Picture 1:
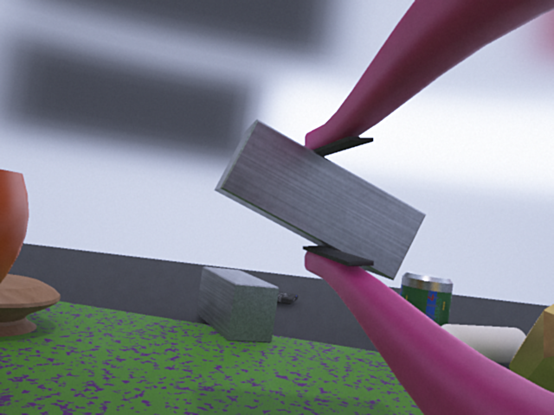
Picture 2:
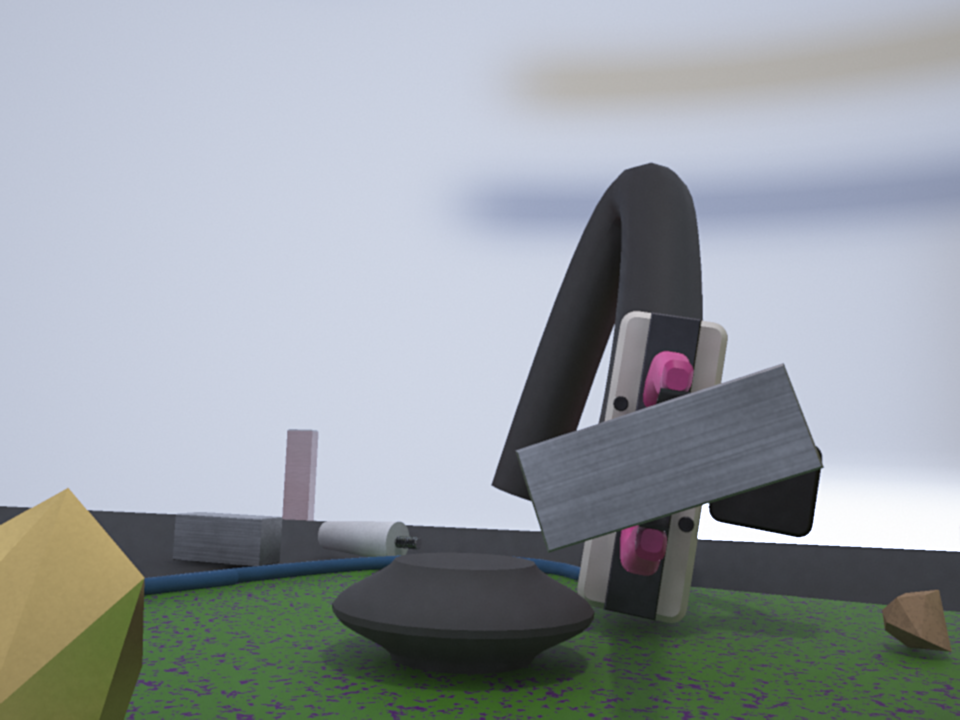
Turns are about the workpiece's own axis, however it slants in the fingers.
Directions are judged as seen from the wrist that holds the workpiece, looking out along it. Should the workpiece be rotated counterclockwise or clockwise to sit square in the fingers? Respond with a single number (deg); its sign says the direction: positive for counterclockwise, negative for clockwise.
28

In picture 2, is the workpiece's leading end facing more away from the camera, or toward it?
Toward

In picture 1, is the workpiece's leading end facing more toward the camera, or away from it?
Away
